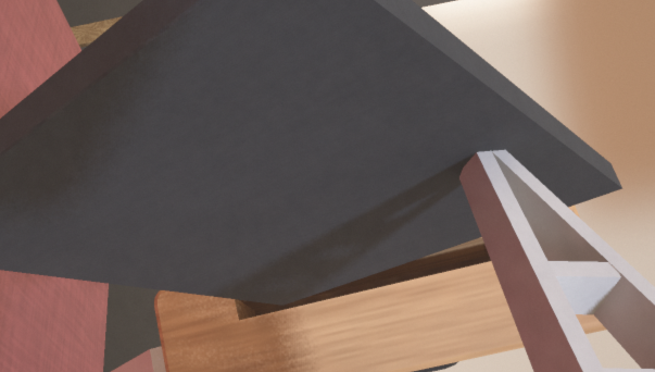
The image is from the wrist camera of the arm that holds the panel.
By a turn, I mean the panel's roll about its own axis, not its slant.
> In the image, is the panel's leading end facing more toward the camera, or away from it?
Away

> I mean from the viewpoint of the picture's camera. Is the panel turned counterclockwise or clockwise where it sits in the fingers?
Counterclockwise
